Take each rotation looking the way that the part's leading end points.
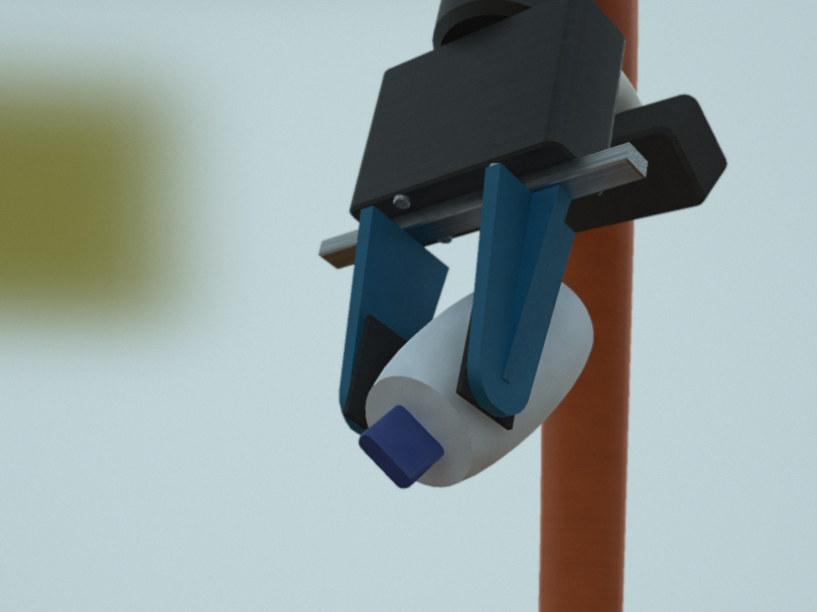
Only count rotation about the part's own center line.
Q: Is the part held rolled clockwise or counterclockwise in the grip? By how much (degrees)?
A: 27.5° clockwise
